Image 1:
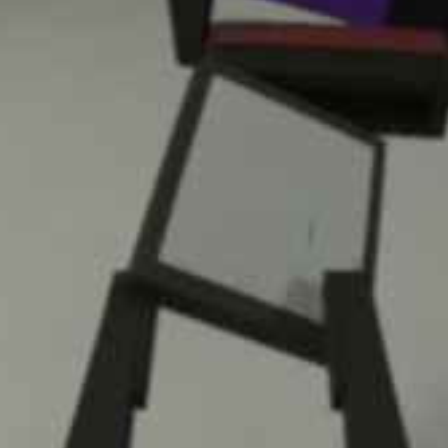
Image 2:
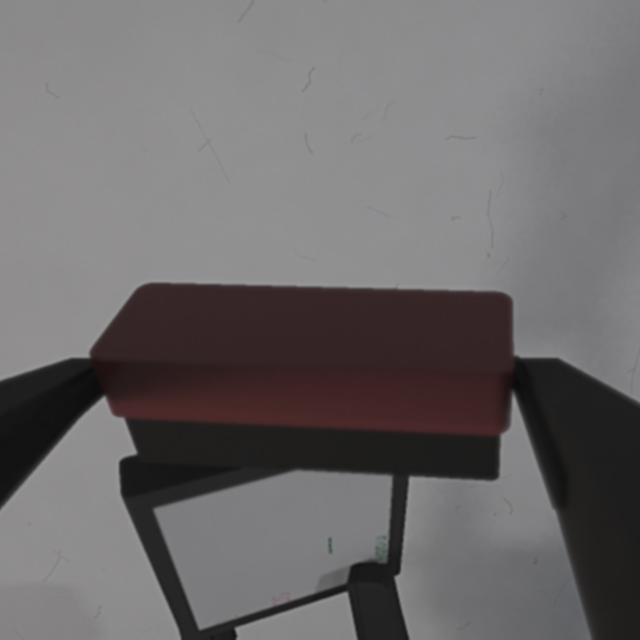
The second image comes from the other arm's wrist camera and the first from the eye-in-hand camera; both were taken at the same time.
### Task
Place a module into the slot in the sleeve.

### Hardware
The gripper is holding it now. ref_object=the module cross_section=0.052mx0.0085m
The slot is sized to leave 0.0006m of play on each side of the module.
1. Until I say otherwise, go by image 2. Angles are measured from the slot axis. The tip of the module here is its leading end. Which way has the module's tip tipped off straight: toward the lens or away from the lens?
Toward the lens, by 10.8°.
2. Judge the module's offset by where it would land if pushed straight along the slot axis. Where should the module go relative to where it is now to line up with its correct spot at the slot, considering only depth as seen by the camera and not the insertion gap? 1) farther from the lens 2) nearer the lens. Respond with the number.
2
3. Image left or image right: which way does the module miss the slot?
Image left
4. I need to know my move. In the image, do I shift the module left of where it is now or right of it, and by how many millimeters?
Right of it, 9.1 mm
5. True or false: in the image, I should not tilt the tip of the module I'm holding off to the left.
False
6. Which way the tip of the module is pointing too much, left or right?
It points too much to the right.
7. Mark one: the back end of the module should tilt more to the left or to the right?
right
